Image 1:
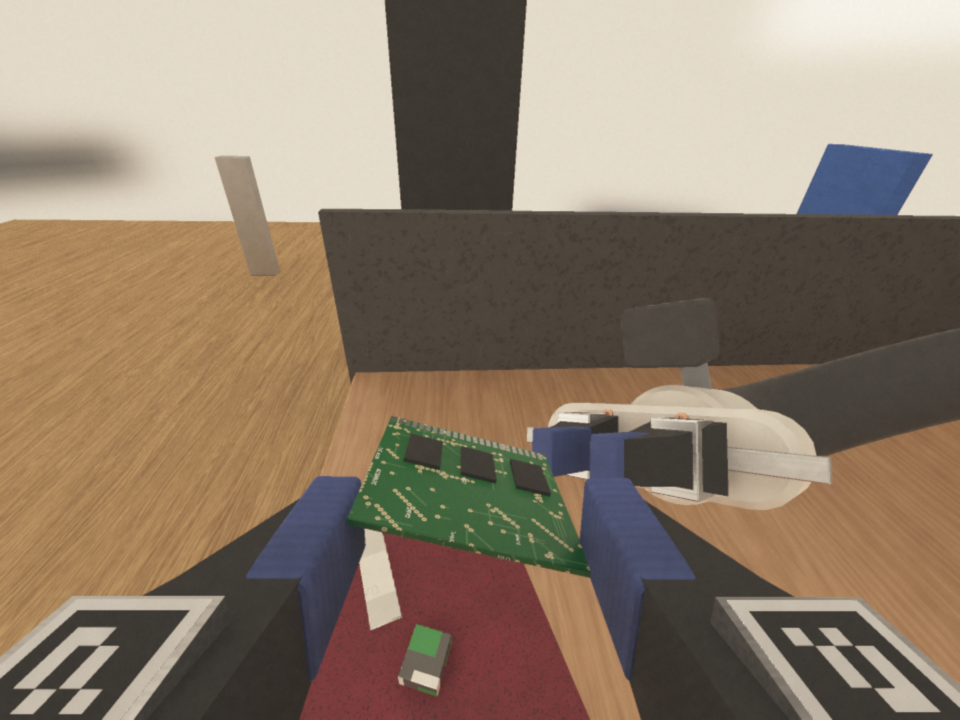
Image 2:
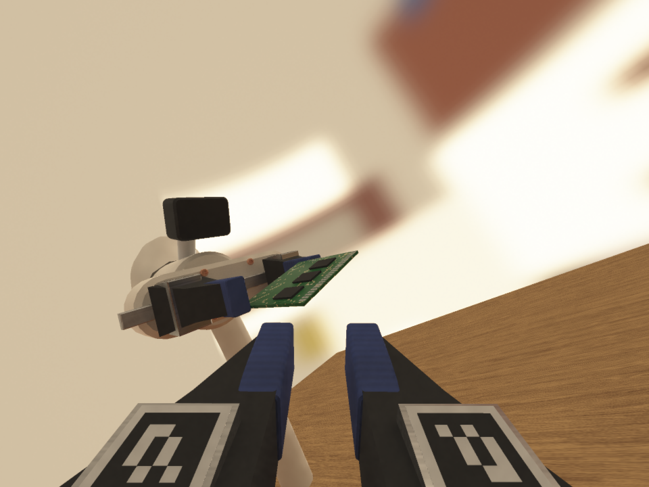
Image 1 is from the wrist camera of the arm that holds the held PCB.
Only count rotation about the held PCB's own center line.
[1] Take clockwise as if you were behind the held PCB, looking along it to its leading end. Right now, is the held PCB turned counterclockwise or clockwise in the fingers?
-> Clockwise
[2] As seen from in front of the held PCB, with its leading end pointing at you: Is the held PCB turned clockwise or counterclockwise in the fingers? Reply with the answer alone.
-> Counterclockwise
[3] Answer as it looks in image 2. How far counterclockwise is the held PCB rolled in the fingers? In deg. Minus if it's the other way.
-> +16
